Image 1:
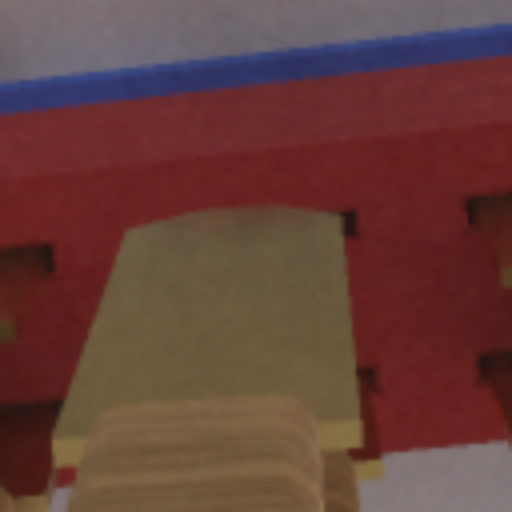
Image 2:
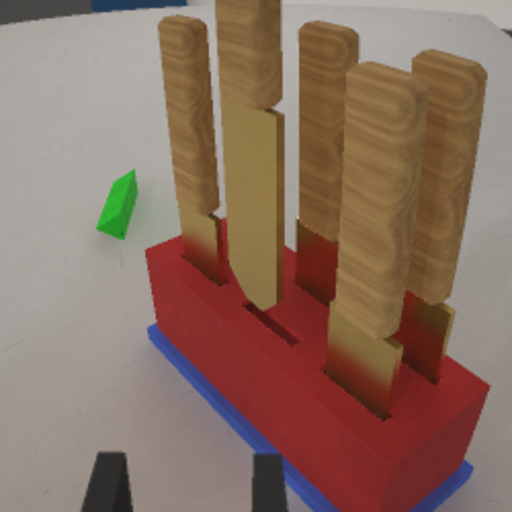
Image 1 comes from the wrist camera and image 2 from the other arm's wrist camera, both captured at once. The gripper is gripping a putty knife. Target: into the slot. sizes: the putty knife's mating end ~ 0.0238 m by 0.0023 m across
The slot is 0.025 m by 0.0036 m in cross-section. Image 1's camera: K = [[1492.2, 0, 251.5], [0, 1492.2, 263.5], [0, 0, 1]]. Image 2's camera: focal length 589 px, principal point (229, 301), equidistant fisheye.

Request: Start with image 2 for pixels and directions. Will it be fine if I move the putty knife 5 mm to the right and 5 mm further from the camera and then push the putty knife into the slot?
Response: Not yet. Twist the putty knife 2° anticlockwise, as seen from its back end. Then make that move, and push it straight in.
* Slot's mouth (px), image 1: (258, 236)
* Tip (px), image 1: (237, 212)
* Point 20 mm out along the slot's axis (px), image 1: (257, 290)
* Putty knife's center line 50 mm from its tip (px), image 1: (214, 382)
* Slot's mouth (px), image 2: (271, 321)
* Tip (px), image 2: (255, 302)
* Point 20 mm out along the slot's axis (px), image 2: (270, 269)
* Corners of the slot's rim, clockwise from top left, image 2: (243, 304), (251, 300), (301, 339), (292, 344)
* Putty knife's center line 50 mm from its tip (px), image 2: (251, 146)
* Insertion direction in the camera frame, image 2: [0.05, 0.79, 0.62]
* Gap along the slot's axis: 12 mm
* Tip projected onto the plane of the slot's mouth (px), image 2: (256, 333)
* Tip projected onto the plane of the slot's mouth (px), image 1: (238, 184)
